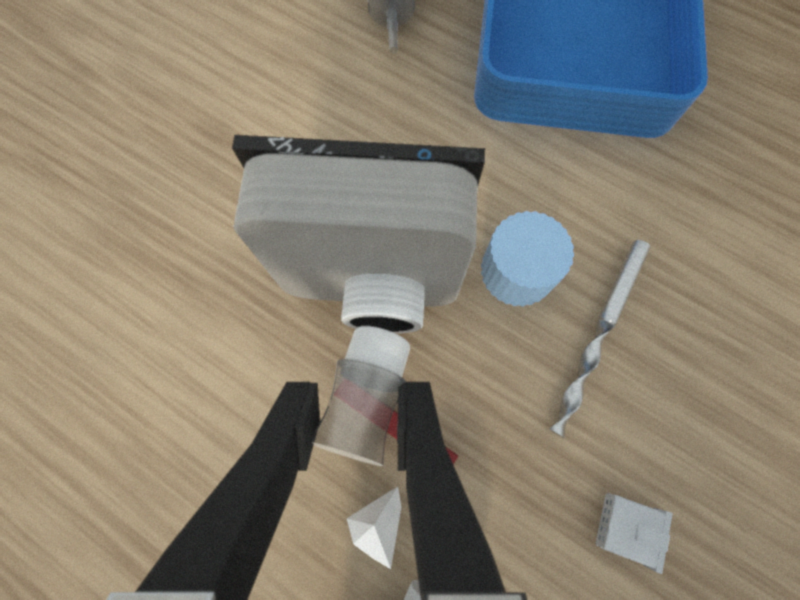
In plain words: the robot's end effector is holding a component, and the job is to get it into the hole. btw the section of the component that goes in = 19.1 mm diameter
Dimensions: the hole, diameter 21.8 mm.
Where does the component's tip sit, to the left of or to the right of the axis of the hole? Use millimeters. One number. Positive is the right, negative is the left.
+1
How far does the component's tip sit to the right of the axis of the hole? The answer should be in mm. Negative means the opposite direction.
+1
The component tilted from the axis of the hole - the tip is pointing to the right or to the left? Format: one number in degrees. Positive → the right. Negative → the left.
+13
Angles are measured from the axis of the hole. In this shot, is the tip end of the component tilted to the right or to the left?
It's tilted to the right.
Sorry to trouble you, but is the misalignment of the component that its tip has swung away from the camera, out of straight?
Yes
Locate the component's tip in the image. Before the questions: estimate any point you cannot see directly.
[382, 338]
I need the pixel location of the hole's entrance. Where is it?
[382, 324]
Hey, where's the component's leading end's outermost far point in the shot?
[381, 345]
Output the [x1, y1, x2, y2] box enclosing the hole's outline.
[349, 316, 414, 331]
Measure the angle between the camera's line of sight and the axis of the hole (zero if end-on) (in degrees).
77°
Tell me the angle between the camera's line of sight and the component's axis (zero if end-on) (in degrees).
73°
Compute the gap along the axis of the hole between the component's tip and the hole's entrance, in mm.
5 mm
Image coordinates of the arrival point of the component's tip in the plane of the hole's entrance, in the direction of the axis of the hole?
[384, 323]
